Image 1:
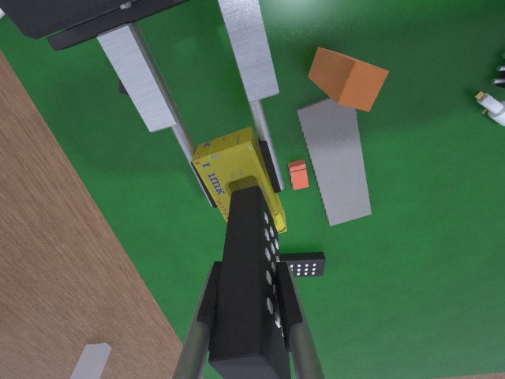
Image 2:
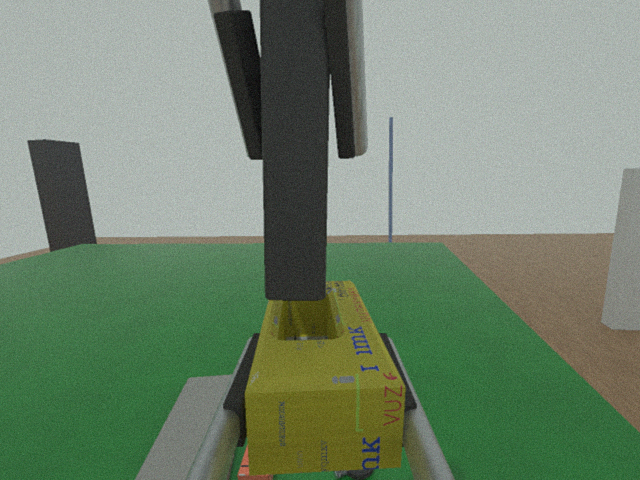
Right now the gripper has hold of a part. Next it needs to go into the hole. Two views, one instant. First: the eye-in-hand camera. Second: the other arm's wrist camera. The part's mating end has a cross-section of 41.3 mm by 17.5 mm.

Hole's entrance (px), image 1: (252, 206)
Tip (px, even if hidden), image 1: (255, 214)
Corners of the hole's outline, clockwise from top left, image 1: (226, 184), (254, 176), (275, 225), (250, 232)
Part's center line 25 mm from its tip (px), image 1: (255, 246)
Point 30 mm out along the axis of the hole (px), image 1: (252, 240)
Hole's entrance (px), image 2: (306, 307)
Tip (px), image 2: (297, 278)
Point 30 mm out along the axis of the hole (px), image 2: (305, 224)
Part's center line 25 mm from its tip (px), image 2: (297, 205)
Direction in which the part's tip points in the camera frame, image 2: [-0.01, 0.98, 0.19]
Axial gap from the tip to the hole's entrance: 1.13 cm
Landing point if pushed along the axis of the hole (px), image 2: (298, 309)
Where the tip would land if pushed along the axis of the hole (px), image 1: (255, 203)

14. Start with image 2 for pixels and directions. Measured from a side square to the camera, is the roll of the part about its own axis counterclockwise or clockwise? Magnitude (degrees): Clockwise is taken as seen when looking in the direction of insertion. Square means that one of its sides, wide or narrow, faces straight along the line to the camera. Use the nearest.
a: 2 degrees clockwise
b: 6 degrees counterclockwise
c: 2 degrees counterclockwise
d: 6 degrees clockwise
a

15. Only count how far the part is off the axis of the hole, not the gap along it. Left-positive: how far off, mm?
3.0 mm

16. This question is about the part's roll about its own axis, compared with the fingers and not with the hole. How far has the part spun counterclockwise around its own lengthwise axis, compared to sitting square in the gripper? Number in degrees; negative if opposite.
19

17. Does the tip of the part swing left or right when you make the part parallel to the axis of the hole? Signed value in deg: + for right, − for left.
1

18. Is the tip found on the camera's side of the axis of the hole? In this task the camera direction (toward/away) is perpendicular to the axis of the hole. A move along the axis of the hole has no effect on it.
Yes

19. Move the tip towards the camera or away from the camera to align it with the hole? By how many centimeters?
Away, 0.17 cm

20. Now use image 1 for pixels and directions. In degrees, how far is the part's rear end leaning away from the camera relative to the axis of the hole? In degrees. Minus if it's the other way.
1
